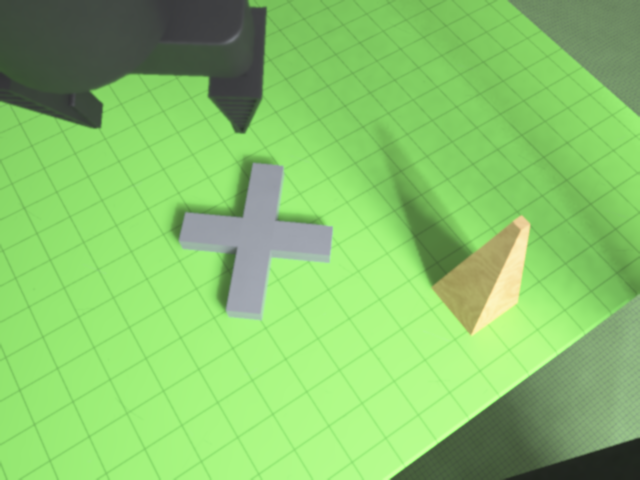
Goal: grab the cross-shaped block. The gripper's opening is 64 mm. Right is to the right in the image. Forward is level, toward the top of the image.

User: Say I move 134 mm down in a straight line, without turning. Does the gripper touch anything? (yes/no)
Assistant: no
